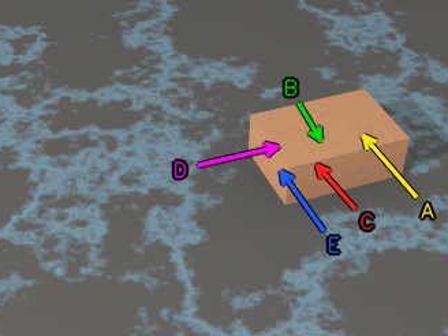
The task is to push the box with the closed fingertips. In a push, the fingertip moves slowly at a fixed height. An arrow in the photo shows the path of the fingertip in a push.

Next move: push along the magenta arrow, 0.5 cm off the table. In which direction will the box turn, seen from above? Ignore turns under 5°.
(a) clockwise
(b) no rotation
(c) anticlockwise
a

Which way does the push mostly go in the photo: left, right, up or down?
right

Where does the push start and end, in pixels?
From (198, 165) to (277, 147)
